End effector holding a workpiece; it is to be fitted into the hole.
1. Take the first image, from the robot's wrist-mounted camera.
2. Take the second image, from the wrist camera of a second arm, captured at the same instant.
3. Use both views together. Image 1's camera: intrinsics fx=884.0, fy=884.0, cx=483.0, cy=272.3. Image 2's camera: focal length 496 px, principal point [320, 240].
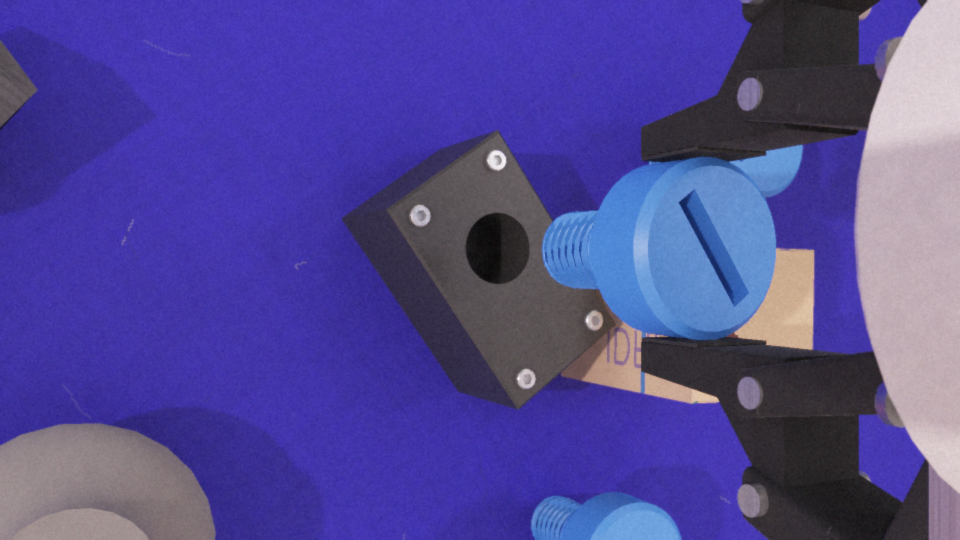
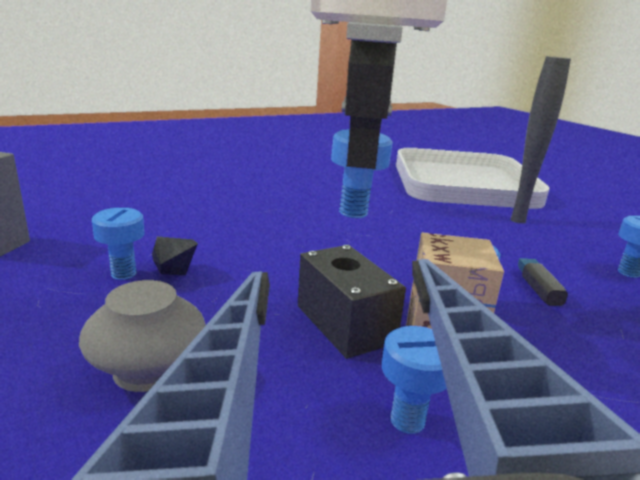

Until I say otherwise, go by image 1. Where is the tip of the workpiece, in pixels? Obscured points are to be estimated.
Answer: [573, 249]
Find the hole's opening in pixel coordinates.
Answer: [498, 248]
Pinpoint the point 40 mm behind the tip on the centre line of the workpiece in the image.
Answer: [703, 248]
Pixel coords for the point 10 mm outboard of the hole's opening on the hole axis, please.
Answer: [517, 247]
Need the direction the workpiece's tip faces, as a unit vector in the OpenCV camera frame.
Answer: [-0.45, -0.02, 0.89]
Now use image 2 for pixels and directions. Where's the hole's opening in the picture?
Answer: [345, 263]
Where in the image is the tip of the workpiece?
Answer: [353, 213]
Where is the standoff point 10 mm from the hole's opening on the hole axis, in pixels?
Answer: [347, 248]
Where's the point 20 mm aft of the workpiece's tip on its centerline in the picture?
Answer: [357, 178]
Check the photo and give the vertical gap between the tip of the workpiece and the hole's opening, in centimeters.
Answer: 3.21 cm
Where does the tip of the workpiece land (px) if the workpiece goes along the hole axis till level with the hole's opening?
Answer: [348, 265]
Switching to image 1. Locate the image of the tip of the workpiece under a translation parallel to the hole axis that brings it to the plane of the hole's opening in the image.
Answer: [503, 252]
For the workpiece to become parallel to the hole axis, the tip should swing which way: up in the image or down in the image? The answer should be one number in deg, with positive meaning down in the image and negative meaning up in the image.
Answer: 1
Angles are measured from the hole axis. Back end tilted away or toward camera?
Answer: away
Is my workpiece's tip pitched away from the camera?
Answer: No.
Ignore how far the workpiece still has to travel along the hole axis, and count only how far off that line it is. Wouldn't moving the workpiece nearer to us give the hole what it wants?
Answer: Yes
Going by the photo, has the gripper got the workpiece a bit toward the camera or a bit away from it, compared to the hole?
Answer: A bit away from the camera, 1.4 mm.
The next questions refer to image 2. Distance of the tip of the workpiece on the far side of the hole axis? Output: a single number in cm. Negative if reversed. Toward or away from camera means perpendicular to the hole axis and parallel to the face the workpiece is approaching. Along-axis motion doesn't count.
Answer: -0.11
